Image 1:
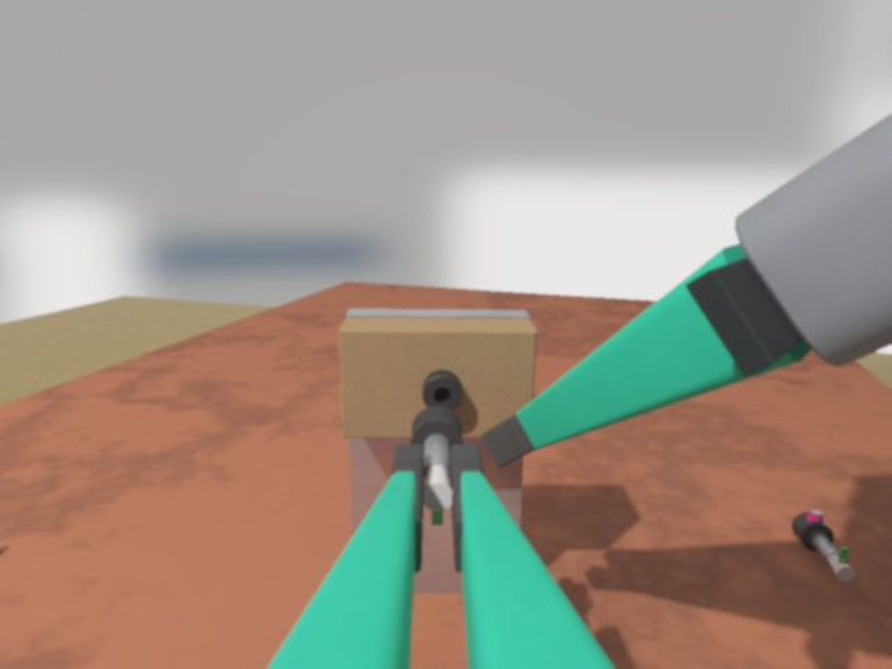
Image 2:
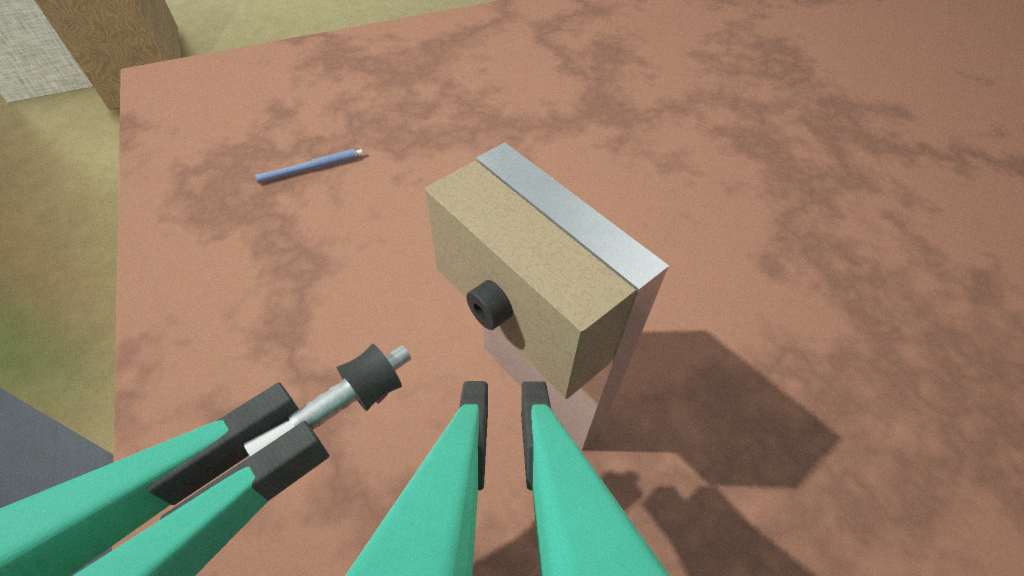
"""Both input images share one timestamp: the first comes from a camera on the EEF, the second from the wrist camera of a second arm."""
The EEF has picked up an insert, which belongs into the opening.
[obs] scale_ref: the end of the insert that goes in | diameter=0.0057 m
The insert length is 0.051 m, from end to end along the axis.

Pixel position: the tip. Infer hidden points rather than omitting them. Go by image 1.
[436, 421]
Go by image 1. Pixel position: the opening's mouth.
[442, 395]
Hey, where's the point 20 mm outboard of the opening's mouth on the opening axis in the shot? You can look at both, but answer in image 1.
[443, 414]
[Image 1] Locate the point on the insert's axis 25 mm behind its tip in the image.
[437, 453]
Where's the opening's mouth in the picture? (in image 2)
[479, 311]
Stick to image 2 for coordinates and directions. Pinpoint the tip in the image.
[406, 352]
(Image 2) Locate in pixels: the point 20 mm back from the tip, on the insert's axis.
[350, 389]
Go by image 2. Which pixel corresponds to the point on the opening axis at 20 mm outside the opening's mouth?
[431, 344]
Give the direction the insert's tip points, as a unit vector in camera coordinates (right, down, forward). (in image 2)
[0.76, -0.51, 0.41]
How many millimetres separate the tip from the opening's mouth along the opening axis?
27.9 mm
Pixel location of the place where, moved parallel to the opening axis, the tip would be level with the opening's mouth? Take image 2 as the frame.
[475, 306]
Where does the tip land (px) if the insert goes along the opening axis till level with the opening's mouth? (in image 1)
[436, 392]
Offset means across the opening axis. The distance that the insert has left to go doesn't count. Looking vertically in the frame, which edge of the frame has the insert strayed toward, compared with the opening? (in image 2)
The top edge
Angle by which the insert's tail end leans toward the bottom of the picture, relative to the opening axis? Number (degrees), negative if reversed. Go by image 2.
-0.1
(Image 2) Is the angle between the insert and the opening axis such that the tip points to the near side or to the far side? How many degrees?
0.1° to the far side
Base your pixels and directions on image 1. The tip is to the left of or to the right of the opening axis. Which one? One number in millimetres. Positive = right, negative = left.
-2.2
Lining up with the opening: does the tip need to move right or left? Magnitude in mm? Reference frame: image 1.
2.2 mm right
